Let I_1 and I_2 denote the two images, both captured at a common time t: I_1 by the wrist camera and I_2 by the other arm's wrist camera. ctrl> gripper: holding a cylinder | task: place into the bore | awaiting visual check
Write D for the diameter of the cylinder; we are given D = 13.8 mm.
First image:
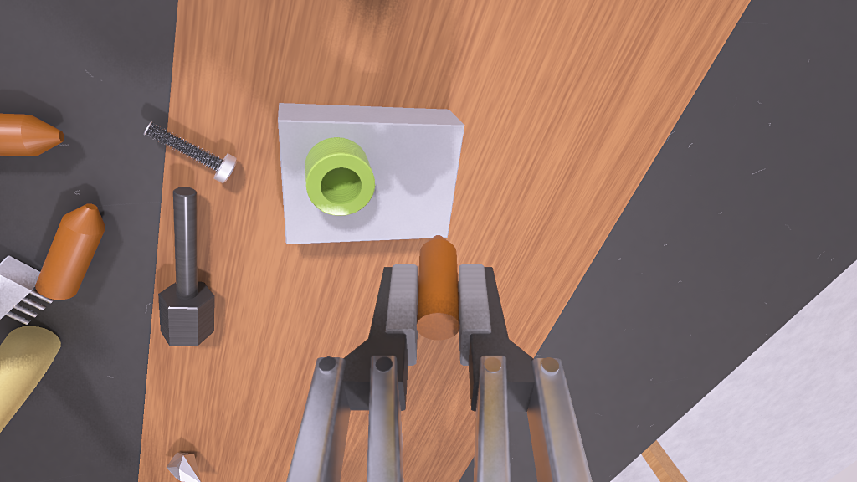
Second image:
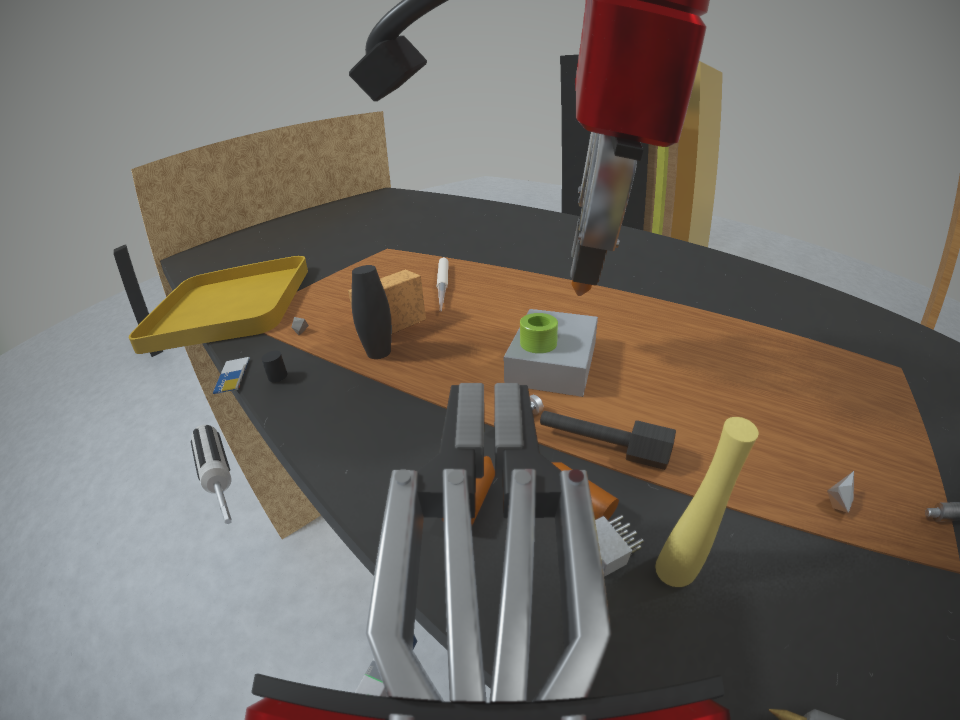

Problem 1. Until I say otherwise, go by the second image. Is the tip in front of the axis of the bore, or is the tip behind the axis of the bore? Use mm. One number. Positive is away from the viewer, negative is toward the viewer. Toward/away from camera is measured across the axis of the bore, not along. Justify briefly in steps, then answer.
The second image: tip at (579, 294), bore at (539, 321)
The first image: tip at (438, 238), bore at (341, 186)
Let g be the gap along the axis, d the offset away from the second image's camera, and s the offset to the right in the second image
s ≈ 25.6 mm
In the second image it looks 19.0 mm out along the axis: 0.89 g + 0.46 d - 0.02 s = 19.0
In the first image it looks 31.8 mm across the axis (right is positive): 1.0 d - 0.05 s = 31.8
Solving: g = 4.8 mm, d = 33.1 mm
=> +33.1
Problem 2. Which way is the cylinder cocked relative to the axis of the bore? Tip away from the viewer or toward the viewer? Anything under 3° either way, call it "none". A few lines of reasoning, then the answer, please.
Tip at (579, 294)
10 mm back along its center line: (582, 283)
If it were straight, that would be at (579, 280)
The difference has a component of 1.5 px toward the viewer
At about 0.57 px/mm, that's 1.5 / 0.57 = 2.6 mm
Its rear end leans asin(2.6 / 10) = 15° that way, so its tip points away from the viewer
=> away
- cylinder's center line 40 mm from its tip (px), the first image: (438, 320)
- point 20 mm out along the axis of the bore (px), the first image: (347, 213)
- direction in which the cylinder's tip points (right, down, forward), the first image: [0.01, -0.66, 0.75]
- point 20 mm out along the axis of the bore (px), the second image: (539, 291)
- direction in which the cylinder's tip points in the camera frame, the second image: [-0.04, 0.65, 0.76]
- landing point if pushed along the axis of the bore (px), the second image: (578, 300)
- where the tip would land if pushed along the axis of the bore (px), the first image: (434, 232)
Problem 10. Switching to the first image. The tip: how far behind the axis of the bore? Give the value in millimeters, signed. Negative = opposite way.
+32.6
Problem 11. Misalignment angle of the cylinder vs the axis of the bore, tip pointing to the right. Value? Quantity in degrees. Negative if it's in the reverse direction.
+17
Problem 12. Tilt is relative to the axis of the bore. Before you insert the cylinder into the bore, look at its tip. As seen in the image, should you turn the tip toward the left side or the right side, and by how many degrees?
The left side, 17 degrees
